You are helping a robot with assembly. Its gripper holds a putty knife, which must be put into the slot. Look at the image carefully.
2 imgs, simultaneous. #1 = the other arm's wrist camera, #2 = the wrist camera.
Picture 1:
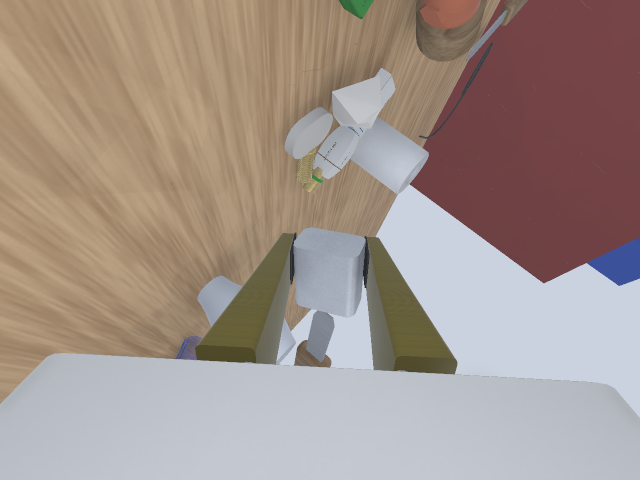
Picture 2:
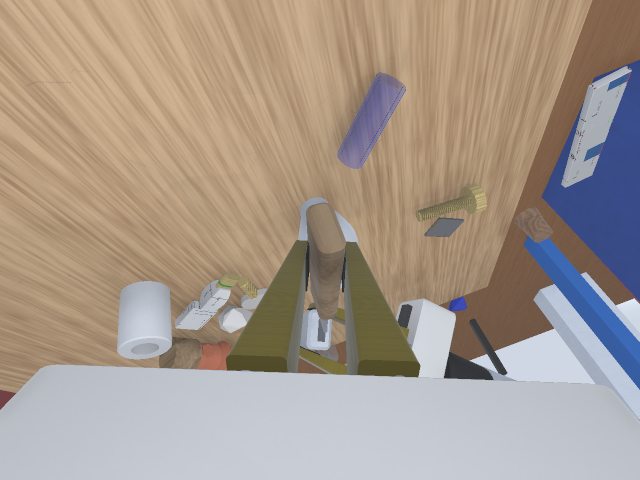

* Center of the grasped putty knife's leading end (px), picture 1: (326, 313)
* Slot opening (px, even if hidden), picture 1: (328, 304)
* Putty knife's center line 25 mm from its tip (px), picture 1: (320, 334)
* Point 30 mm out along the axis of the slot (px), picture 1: (328, 347)
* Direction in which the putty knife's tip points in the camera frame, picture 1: [0.12, -0.63, -0.77]
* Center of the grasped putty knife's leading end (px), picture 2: (323, 327)
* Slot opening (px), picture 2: (321, 330)
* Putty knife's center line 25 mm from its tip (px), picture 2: (323, 317)
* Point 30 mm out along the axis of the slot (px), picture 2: (333, 329)
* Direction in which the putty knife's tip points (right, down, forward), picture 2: [0.00, 0.49, 0.87]
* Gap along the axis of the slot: 7.3 mm
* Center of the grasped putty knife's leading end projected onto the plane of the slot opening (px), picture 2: (320, 327)
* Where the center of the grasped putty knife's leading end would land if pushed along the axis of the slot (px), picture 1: (326, 301)

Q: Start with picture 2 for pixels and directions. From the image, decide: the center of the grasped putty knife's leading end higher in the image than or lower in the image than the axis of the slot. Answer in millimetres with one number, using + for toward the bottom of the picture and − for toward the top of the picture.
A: -2.0

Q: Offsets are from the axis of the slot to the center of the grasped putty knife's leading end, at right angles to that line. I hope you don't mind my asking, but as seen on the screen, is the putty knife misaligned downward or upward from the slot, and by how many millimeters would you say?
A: Upward, 2.0 mm

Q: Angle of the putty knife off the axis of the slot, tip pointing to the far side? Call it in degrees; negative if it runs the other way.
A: 14

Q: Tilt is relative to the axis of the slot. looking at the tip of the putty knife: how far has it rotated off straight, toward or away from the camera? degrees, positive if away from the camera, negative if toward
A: +14°

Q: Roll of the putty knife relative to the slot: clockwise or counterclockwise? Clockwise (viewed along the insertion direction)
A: Counterclockwise

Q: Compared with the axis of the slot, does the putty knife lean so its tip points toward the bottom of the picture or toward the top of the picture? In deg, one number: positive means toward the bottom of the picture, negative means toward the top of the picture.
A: 15

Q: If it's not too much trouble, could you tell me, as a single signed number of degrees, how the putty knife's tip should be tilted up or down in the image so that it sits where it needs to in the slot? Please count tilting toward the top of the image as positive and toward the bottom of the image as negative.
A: +15°

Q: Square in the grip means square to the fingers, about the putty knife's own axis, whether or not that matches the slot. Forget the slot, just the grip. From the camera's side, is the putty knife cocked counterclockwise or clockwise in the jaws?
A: counterclockwise
